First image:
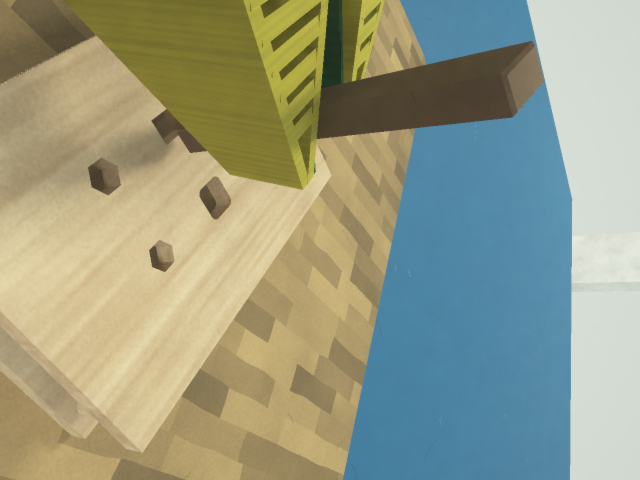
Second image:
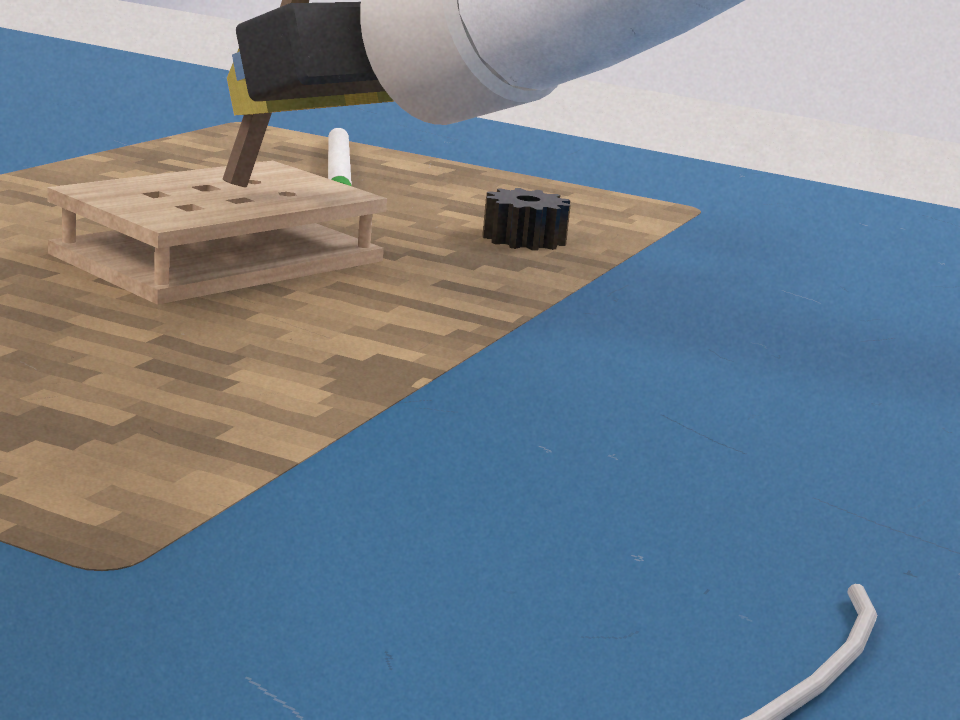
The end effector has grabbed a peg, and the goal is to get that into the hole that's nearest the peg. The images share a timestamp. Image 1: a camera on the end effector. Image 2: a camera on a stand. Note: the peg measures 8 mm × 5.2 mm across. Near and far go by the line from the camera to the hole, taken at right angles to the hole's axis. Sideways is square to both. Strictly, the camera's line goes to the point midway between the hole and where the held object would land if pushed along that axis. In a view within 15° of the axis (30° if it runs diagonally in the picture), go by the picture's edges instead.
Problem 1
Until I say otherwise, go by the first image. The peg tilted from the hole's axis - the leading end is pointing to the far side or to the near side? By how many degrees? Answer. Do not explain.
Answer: far side, 18°
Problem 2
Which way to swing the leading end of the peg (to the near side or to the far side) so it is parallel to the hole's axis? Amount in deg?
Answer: near side, 18°
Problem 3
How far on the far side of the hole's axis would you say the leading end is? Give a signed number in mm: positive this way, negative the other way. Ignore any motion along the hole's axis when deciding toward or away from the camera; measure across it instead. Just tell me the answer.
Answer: 1.1
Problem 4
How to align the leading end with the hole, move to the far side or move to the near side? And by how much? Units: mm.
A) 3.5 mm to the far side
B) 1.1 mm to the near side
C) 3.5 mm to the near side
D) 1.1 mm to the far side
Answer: B
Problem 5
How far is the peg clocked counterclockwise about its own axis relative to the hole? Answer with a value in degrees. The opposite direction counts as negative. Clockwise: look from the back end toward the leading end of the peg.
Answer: 0
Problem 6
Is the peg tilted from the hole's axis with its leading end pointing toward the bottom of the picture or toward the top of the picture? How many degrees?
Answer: up, 2°
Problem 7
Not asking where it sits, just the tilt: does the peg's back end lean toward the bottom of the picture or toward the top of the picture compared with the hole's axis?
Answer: down
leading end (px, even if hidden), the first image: (195, 133)
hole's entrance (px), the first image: (170, 123)
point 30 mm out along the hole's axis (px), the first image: (272, 93)
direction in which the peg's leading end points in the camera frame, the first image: [-0.65, -0.08, 0.75]
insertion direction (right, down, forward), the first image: [-0.84, 0.07, 0.54]
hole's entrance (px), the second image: (240, 200)
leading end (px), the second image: (234, 184)
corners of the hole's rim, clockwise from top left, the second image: (225, 200), (244, 197), (255, 201), (235, 204)
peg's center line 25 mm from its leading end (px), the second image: (255, 120)
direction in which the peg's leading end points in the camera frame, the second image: [-0.34, 0.93, 0.14]
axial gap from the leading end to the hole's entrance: 5.5 mm
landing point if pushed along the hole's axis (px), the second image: (233, 198)
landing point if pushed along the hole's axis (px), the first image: (179, 138)
